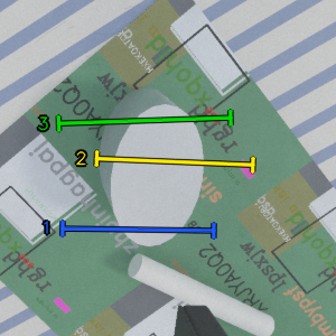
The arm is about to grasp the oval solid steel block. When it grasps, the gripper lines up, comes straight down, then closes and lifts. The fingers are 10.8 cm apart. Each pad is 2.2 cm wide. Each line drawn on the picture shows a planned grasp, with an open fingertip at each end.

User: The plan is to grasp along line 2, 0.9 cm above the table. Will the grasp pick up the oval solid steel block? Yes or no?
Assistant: Yes
